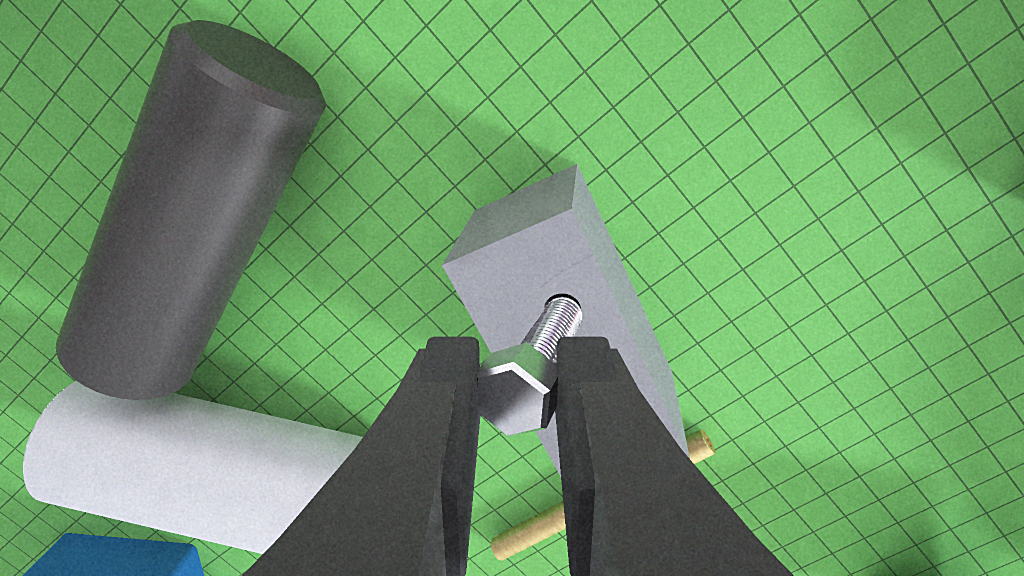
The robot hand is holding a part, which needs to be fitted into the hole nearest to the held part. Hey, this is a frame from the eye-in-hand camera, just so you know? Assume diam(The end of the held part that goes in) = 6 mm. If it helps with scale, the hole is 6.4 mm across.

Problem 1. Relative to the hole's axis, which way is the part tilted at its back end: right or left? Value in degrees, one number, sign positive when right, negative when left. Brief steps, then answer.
Leading end at [564, 314]
20 mm back along its center line: [524, 378]
If it were straight, that would be at [557, 383]
The difference has a component of 33.0 px left
At about 7.91 px/mm, that's 33.0 / 7.91 = 4.2 mm
Its back end leans asin(4.2 / 20) = 12° that way, so its leading end points right
Answer: -12
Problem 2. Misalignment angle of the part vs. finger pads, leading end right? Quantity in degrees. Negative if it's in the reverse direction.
+18
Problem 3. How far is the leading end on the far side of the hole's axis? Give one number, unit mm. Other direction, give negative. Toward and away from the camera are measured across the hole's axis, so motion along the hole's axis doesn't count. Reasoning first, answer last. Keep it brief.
Leading end at [564, 314], hole at [562, 310]
Gap along the axis ≈ 8.5 mm
Pushed straight in, it lands at [566, 291]
Its miss has a component of 19.2 px closer to the camera
Scale that way ≈ 5.41 px/mm
Offset = 19.2 / 5.41 = 3.5 mm
Answer: -3.5
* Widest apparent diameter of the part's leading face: 38 px
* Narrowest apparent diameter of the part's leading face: 33 px
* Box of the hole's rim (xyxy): [543, 293, 581, 327]
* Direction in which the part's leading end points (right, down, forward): [0.32, -0.37, 0.87]
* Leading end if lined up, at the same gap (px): [559, 334]
